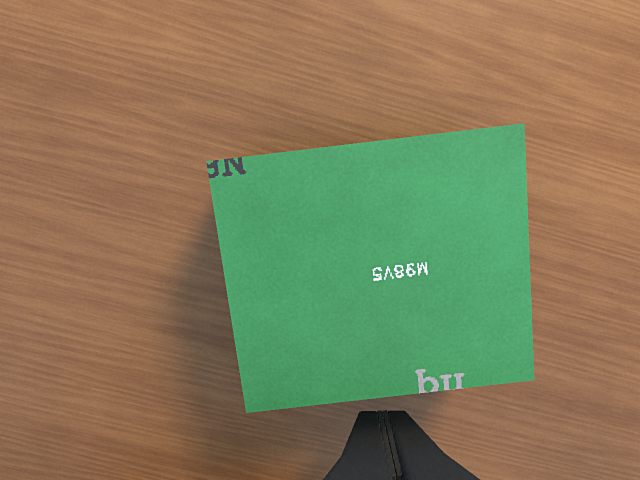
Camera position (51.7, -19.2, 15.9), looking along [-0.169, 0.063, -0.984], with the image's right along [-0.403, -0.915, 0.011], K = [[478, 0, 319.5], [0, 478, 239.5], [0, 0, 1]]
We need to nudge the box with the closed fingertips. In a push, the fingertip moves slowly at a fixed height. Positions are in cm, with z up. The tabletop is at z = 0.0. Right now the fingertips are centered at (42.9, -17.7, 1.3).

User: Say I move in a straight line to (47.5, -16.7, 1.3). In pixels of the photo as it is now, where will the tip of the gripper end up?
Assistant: (298, 306)

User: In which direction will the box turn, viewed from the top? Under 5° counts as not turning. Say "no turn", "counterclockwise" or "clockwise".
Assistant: clockwise
